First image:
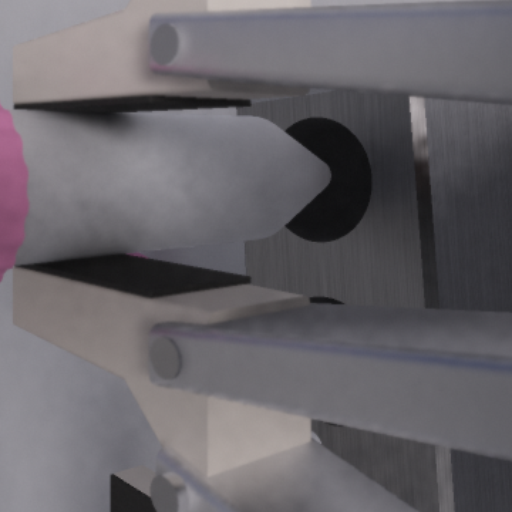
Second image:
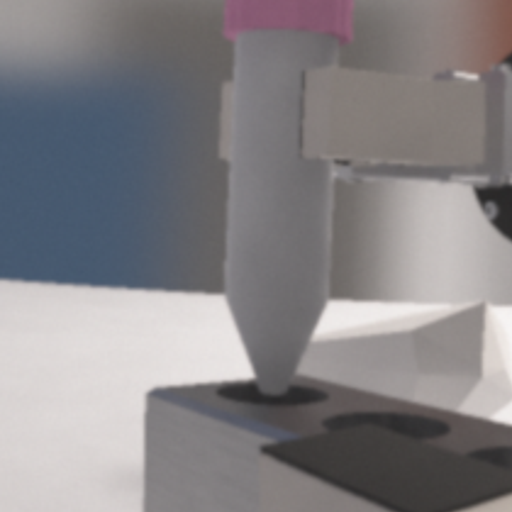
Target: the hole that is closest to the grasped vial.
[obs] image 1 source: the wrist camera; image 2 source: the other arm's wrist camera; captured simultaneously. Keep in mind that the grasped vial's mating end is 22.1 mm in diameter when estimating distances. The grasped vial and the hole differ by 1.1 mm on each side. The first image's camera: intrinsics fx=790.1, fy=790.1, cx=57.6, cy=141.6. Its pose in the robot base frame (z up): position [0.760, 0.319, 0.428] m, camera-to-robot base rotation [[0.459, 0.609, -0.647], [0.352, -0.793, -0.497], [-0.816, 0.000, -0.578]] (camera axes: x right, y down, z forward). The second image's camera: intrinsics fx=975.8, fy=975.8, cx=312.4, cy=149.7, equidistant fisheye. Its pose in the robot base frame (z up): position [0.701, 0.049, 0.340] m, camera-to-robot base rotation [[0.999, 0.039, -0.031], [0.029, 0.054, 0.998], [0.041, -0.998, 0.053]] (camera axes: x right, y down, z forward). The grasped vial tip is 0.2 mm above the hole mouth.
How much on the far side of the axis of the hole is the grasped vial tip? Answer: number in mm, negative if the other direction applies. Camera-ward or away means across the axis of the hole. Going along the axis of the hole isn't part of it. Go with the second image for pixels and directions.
1.2

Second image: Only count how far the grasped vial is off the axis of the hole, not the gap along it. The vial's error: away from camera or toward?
Away from the camera.

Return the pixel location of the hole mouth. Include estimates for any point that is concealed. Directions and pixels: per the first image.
(315,179)

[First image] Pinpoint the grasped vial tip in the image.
(318,175)

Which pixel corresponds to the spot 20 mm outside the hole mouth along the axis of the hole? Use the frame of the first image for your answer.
(246,182)

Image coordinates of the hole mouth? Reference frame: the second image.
(272,393)

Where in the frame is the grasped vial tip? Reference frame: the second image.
(273,392)

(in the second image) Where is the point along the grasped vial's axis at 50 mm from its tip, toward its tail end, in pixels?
(282,159)

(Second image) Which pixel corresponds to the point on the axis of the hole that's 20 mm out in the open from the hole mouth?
(275,301)

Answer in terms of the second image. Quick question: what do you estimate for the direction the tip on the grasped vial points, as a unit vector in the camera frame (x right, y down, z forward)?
[-0.04, 1.00, -0.05]

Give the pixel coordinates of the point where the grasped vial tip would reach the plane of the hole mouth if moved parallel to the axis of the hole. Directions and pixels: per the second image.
(273,392)

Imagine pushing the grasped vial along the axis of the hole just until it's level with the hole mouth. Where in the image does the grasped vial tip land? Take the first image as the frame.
(319,175)
